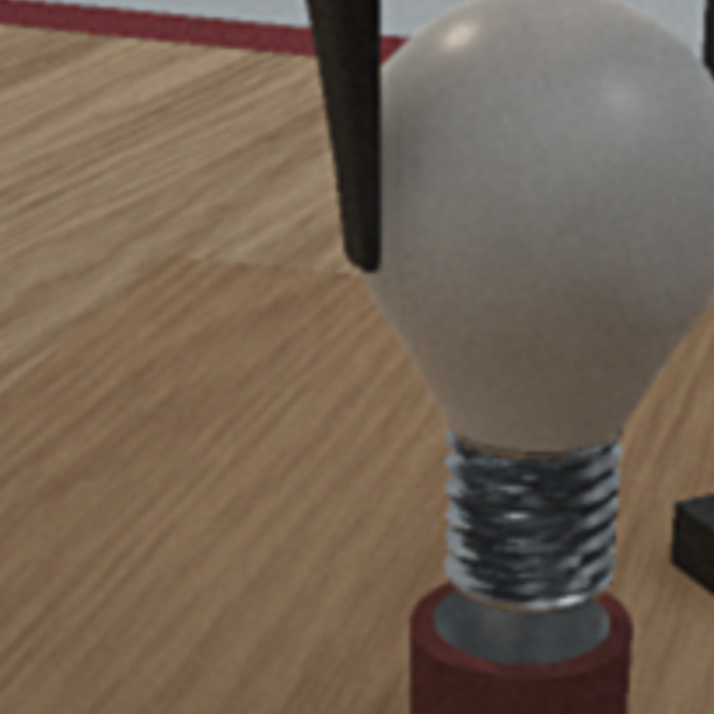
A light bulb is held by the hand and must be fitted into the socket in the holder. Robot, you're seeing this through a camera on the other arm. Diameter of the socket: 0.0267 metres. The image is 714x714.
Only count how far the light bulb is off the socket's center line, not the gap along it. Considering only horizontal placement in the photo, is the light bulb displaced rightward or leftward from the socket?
It's displaced rightward.

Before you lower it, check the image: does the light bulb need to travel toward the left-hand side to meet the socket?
Yes

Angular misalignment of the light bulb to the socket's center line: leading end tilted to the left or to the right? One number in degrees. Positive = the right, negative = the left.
0

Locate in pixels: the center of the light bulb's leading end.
(529, 575)

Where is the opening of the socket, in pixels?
(521, 619)

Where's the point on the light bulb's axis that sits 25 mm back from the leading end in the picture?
(535, 421)

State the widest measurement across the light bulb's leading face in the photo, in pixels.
157

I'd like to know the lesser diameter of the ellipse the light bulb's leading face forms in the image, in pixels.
72

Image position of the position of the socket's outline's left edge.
(433, 616)

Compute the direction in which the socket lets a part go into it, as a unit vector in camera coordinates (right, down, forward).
[-0.02, 0.88, 0.48]

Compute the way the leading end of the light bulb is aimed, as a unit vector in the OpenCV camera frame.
[-0.02, 0.88, 0.48]

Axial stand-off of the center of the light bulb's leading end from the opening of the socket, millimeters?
7.3 mm

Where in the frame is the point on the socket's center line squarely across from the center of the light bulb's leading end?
(523, 577)

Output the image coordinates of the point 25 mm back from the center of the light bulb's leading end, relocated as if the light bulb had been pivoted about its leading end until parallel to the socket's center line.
(535, 421)

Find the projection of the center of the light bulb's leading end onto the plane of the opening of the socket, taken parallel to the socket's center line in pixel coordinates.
(528, 618)

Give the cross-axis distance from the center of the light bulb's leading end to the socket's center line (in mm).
1.1
